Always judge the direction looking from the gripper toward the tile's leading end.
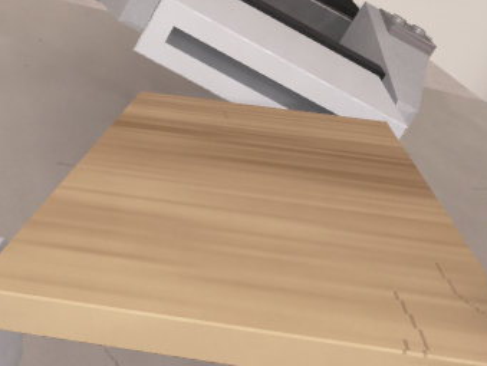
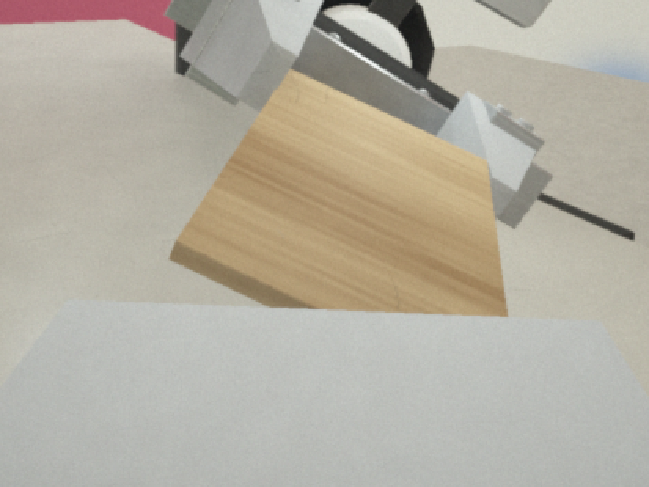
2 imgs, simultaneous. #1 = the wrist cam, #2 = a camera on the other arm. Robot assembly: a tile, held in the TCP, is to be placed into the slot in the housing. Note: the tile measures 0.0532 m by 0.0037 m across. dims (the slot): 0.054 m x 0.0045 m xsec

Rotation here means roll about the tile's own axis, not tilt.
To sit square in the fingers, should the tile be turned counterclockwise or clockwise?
counterclockwise
